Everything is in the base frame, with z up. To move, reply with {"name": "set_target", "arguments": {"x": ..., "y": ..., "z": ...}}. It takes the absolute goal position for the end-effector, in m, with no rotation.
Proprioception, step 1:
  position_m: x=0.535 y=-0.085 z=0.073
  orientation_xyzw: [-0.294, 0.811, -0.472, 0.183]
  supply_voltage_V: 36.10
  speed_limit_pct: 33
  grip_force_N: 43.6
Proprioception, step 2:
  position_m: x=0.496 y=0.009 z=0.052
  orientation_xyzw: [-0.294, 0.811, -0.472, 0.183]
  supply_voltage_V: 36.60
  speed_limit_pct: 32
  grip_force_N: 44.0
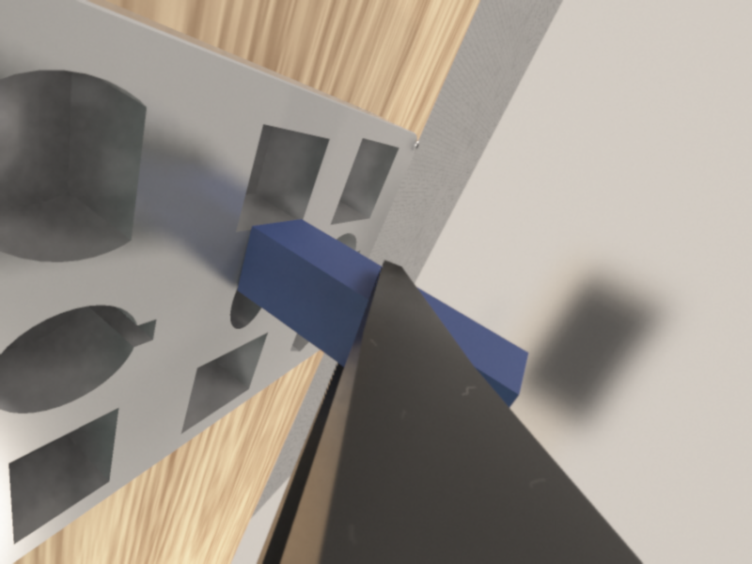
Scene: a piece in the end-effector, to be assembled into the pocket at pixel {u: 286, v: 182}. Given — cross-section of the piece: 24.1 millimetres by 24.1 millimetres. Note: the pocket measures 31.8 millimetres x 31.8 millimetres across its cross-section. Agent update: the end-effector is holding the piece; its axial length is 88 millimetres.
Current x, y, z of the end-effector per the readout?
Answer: x=0.496 y=0.009 z=0.052
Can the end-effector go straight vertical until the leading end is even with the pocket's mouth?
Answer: {"name": "set_target", "arguments": {"x": 0.496, "y": 0.009, "z": 0.051}}
